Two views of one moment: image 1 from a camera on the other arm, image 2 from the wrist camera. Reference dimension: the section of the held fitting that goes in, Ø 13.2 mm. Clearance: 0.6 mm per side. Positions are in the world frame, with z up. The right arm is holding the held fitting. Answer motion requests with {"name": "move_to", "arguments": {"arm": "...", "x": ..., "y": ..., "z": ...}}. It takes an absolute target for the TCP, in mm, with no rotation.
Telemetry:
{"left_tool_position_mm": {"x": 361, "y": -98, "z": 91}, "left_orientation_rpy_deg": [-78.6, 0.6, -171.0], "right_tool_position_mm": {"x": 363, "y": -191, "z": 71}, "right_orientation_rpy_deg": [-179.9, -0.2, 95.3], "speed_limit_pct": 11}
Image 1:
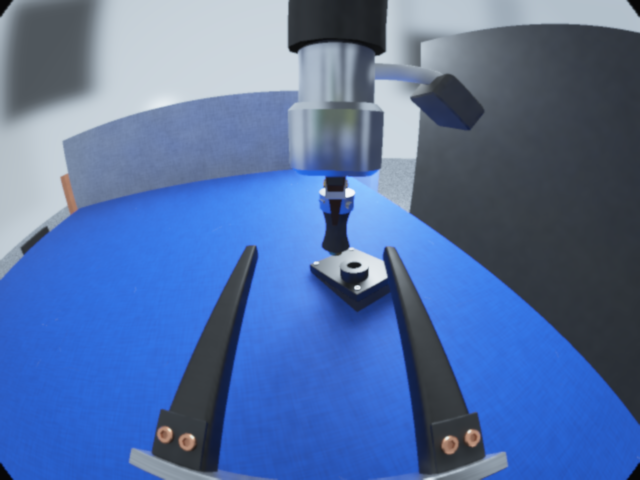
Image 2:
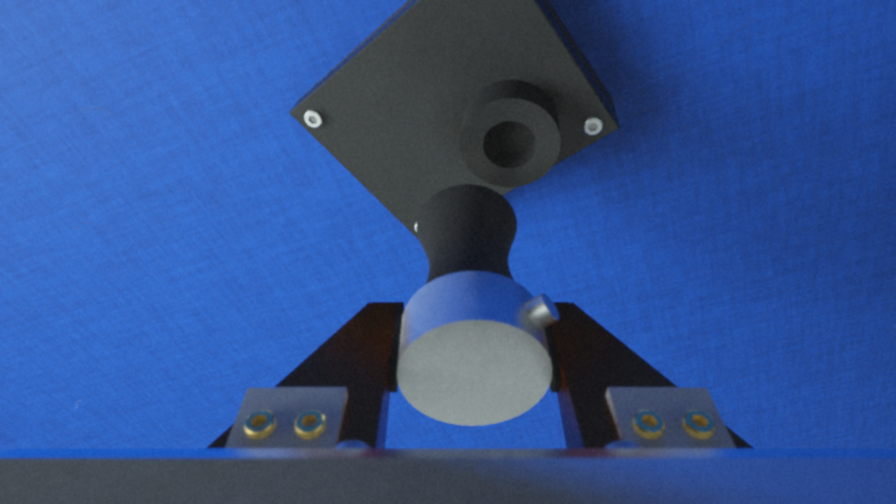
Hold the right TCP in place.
{"name": "move_to", "arguments": {"arm": "right", "x": 363, "y": -191, "z": 71}}
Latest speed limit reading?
11%
